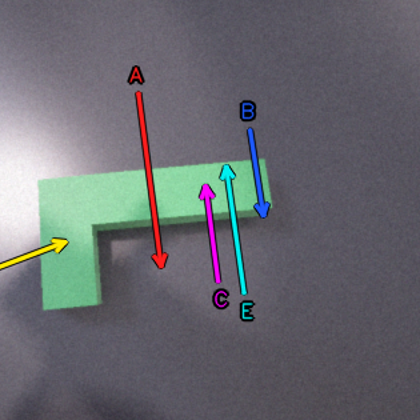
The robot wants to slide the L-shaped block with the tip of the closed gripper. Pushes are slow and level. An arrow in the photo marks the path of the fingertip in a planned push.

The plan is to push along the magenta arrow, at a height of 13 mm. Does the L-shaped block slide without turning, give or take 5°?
No.
